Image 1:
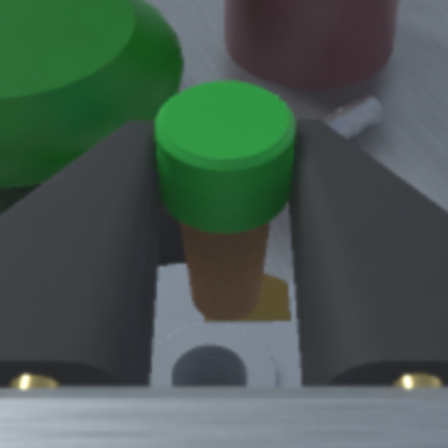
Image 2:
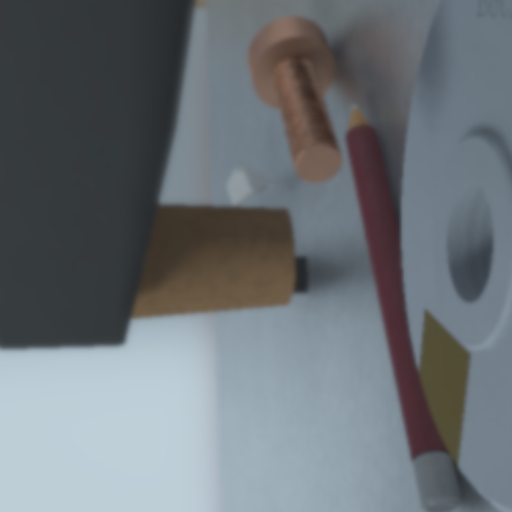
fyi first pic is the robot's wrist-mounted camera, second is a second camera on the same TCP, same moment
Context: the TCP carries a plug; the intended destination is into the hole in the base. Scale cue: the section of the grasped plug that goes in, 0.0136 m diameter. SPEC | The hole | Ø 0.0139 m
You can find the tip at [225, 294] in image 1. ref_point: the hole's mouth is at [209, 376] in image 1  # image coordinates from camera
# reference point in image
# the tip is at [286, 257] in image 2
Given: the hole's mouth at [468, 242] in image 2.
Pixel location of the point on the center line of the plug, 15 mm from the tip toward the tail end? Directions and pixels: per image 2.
[158, 260]

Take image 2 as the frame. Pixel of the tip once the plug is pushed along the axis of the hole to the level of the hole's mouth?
[457, 252]

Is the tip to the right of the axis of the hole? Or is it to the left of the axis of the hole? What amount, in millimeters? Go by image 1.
Right, 3.0 mm

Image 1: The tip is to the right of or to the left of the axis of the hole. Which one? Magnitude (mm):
Right, 3.0 mm

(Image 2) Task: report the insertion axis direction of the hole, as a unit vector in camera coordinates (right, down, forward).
[1.00, -0.03, 0.05]

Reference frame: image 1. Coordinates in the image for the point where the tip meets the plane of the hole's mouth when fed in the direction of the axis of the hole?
[225, 367]

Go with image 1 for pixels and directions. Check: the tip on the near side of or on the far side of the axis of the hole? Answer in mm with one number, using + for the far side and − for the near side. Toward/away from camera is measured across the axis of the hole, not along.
1.9

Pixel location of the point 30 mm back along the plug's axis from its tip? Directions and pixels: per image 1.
[225, 156]

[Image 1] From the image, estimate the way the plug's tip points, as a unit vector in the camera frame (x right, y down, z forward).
[0.00, 0.72, 0.69]

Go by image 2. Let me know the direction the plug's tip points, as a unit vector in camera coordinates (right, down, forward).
[1.00, -0.03, 0.05]

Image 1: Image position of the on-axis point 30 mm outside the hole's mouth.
[206, 265]

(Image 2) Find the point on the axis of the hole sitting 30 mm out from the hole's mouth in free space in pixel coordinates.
[208, 249]
